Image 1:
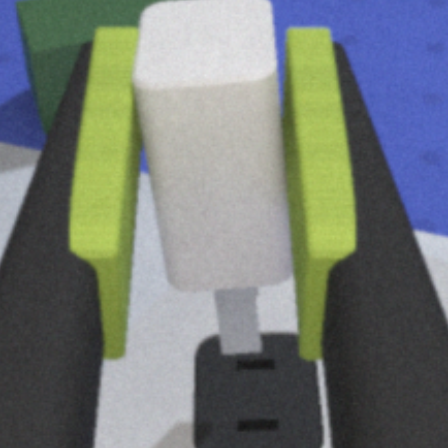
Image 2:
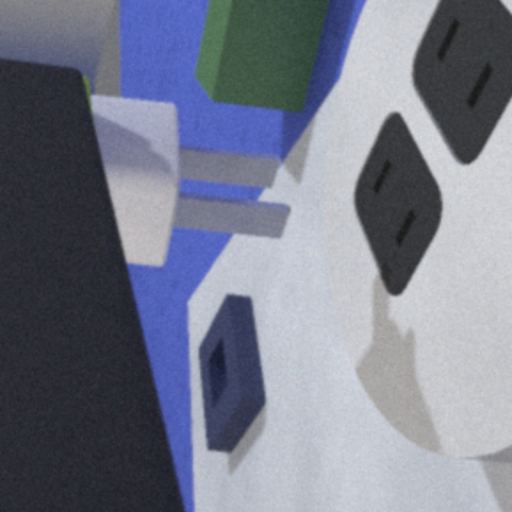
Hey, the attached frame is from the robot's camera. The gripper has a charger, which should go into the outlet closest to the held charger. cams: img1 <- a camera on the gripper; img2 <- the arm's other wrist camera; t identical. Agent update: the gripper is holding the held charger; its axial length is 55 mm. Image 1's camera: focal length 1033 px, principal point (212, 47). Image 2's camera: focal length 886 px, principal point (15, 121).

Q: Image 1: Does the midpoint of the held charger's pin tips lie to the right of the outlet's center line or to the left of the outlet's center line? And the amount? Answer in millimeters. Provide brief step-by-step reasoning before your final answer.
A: Tip at (241, 322), outlet at (256, 394)
Gap along the axis ≈ 18.0 mm
Pushed straight in, it lands at (243, 391)
Its miss has a component of 12.9 px left
Scale that way ≈ 5.65 px/mm
Offset = 12.9 / 5.65 = 2.3 mm
Answer: 2.3 mm left
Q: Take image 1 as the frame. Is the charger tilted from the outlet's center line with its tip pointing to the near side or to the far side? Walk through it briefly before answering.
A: If it were straight, the charger would be seen about 41° from end-on
It's seen about 45° from end-on
Its back end leans 45 - 41 = 4° to the far side, so its tip points to the near side
Answer: Near side
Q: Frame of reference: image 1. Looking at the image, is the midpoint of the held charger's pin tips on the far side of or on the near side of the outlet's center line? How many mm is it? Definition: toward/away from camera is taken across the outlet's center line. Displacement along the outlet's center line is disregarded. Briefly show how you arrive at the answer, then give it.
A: Image 1: tip at (241, 322), outlet at (256, 394)
Image 2: tip at (281, 196), outlet at (393, 201)
Let g be the gap along the axis, d the offset away from image 1's camera, and s the offset to the right in image 1
s ≈ -2.3 mm
In image 1 it looks 11.4 mm out along the axis: 0.6 g + 0.8 d + 0.01 s = 11.4
In image 2 it looks 17.1 mm out along the axis: 0.9 g + 0.34 d - 0.27 s = 17.1
Solving: g = 18.0 mm, d = 0.8 mm
Answer: 0.8 mm to the far side
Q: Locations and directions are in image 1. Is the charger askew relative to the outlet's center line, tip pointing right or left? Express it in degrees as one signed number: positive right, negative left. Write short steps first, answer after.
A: Tip at (241, 322)
50 mm back along its center line: (208, 68)
If it were straight, that would be at (233, 82)
The difference has a component of 24.8 px left
At about 7.05 px/mm, that's 24.8 / 7.05 = 3.5 mm
Its back end leans asin(3.5 / 50) = 4° that way, so its tip points right
Answer: 4
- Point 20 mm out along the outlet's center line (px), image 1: (255, 317)
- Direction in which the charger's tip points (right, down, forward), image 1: [0.11, 0.86, 0.50]
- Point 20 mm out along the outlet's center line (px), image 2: (274, 187)
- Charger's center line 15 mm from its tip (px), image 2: (191, 186)
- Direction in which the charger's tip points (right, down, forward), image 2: [0.99, 0.11, -0.07]
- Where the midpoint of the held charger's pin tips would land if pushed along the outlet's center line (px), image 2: (387, 208)
